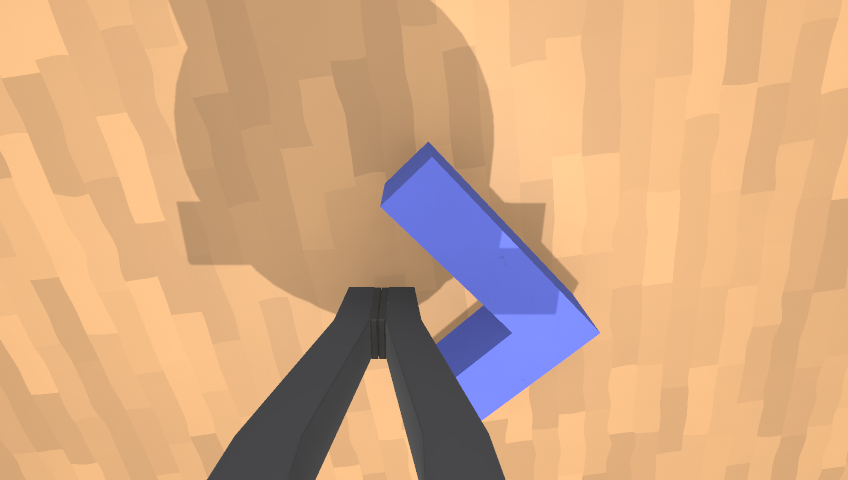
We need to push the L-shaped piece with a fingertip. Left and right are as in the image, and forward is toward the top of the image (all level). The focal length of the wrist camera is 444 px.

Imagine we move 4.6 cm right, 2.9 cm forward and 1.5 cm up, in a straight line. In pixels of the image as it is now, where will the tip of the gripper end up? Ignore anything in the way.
[519, 246]

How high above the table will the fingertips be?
2.4 cm

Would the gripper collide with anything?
Yes.

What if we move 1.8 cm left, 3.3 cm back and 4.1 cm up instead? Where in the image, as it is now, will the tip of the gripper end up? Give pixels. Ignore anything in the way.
[321, 464]
